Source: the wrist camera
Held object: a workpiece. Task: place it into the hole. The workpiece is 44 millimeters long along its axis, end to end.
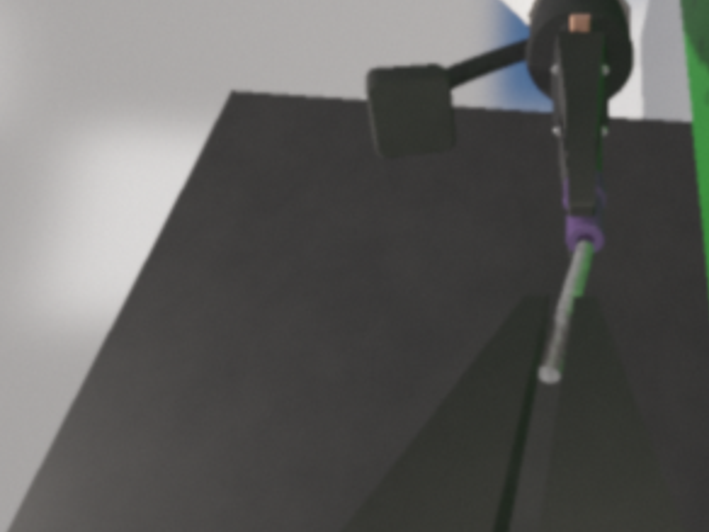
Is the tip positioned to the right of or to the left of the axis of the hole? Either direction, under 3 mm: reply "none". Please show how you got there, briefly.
Tip at (585, 248), hole at (585, 240)
Gap along the axis ≈ 11.6 mm
Pushed straight in, it lands at (585, 224)
Its miss has a component of 0.4 px left
Scale that way ≈ 3.14 px/mm
Offset = 0.4 / 3.14 = 0.1 mm
Answer: none

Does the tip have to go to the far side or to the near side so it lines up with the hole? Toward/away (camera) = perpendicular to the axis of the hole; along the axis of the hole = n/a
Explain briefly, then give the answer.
Tip at (585, 248), hole at (585, 240)
Gap along the axis ≈ 11.6 mm
Pushed straight in, it lands at (585, 224)
Its miss has a component of 16.9 px to the near side
Scale that way ≈ 2.51 px/mm
Offset = 16.9 / 2.51 = 6.7 mm
Answer: Far side

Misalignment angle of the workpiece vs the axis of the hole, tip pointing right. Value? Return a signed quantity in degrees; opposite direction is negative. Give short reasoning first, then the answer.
Tip at (585, 248)
30 mm back along its center line: (562, 325)
If it were straight, that would be at (586, 327)
The difference has a component of 24.0 px left
At about 4.07 px/mm, that's 24.0 / 4.07 = 5.9 mm
Its rear end leans asin(5.9 / 30) = 11° that way, so its tip points right
Answer: 11
